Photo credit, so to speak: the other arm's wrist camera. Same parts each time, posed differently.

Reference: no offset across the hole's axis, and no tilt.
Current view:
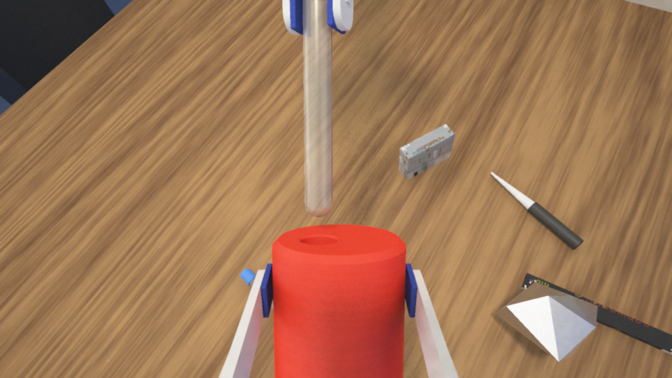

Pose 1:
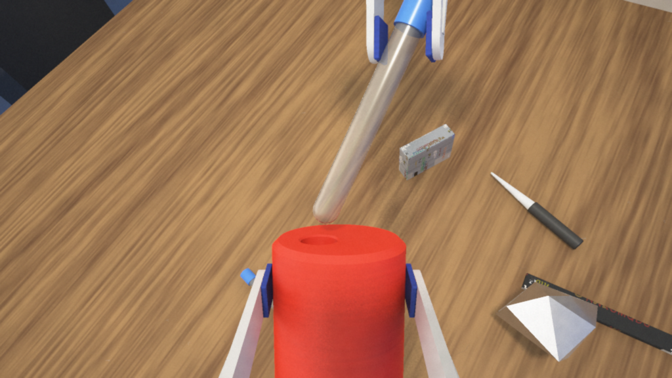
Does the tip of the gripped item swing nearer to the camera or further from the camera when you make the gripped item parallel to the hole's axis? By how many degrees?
0°
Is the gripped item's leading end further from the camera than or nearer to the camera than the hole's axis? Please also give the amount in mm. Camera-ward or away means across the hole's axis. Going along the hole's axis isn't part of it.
4.1 mm further

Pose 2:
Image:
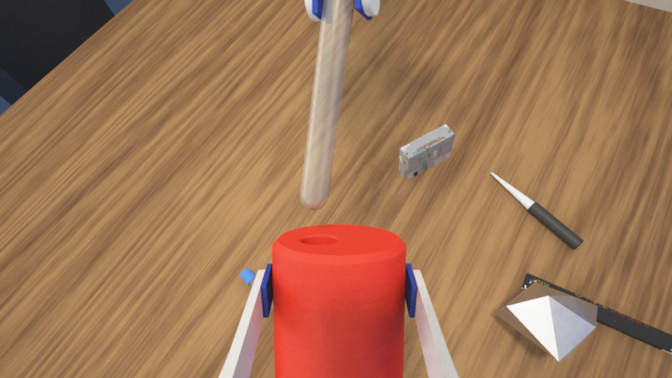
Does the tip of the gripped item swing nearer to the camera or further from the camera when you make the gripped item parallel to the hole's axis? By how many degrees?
3° nearer
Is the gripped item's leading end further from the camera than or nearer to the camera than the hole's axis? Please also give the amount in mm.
3.7 mm nearer

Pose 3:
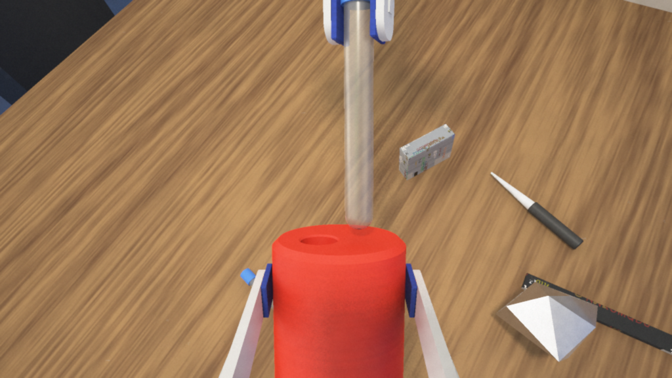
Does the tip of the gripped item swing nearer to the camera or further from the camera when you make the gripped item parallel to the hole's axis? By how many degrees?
0°
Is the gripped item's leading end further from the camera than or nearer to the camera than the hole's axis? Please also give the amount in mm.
2.8 mm nearer

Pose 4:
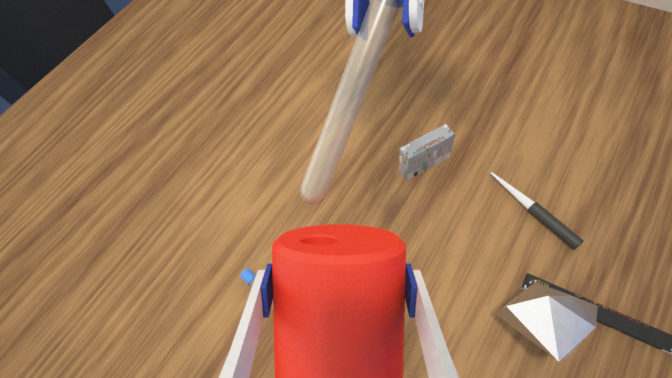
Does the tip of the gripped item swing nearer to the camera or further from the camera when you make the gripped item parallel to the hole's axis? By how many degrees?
3° nearer
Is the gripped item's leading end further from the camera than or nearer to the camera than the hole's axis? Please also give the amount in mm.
3.7 mm further

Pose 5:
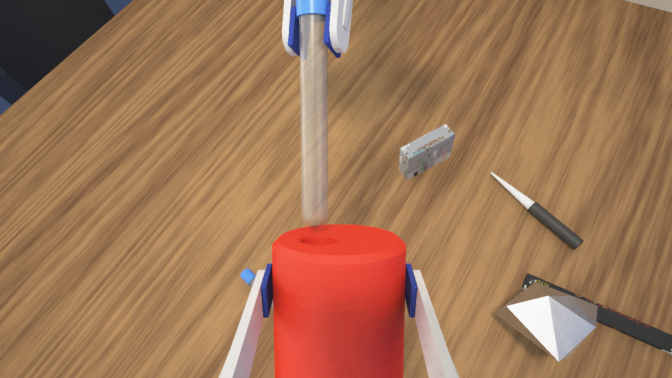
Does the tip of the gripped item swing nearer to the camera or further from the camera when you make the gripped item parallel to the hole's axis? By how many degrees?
0°
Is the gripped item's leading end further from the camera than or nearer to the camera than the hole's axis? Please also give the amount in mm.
6.7 mm further

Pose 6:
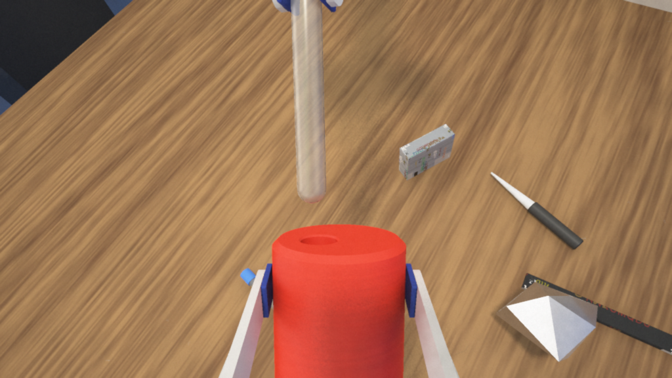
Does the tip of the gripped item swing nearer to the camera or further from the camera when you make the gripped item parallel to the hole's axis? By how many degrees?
0°
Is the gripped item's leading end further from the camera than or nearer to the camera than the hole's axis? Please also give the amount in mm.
6.1 mm nearer

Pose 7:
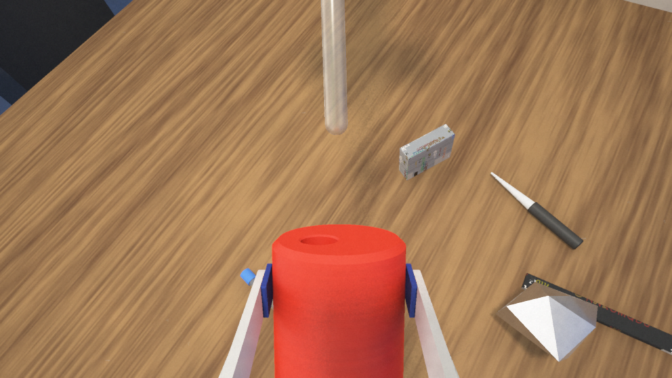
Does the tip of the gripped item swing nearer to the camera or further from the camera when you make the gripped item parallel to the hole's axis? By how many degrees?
1° further
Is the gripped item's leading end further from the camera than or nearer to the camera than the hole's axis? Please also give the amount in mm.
33.9 mm further
